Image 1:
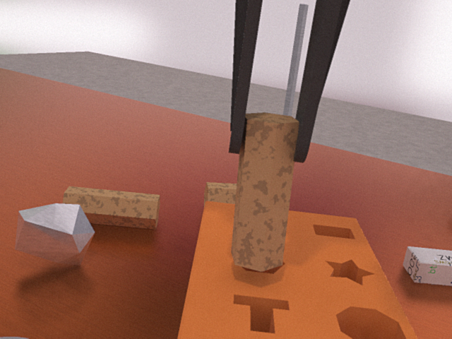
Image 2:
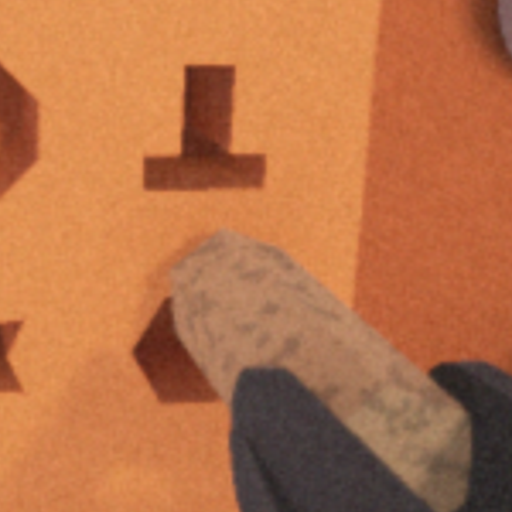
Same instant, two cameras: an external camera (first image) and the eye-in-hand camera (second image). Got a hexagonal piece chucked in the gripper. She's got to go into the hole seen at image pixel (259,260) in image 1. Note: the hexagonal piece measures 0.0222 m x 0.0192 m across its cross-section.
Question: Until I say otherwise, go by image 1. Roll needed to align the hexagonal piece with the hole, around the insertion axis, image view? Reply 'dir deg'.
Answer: ccw 21

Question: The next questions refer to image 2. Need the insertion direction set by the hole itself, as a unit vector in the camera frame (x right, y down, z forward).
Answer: [-0.11, -0.28, 0.95]

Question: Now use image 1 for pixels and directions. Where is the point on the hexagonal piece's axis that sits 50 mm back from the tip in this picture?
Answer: (268, 138)

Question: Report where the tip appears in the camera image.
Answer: (256, 258)

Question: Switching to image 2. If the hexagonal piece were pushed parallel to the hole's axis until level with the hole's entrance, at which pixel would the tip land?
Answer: (214, 274)

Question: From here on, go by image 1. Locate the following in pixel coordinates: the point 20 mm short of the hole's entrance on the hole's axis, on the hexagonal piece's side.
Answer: (265, 219)

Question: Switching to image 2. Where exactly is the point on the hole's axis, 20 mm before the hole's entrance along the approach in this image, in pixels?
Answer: (227, 398)

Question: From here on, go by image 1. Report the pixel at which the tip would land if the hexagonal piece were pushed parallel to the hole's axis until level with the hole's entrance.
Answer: (253, 276)

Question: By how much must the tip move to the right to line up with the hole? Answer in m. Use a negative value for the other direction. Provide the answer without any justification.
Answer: 0.001

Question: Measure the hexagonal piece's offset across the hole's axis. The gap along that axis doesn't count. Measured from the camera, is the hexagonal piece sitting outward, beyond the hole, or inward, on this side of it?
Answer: Inward

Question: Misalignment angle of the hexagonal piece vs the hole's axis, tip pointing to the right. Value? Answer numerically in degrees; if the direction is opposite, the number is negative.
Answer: 2

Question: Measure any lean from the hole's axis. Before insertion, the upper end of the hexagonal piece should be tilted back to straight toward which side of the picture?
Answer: Right

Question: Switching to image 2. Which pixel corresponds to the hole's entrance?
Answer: (195, 350)

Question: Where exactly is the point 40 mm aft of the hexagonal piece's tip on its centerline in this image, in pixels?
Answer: (326, 401)

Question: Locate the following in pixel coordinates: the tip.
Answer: (228, 290)
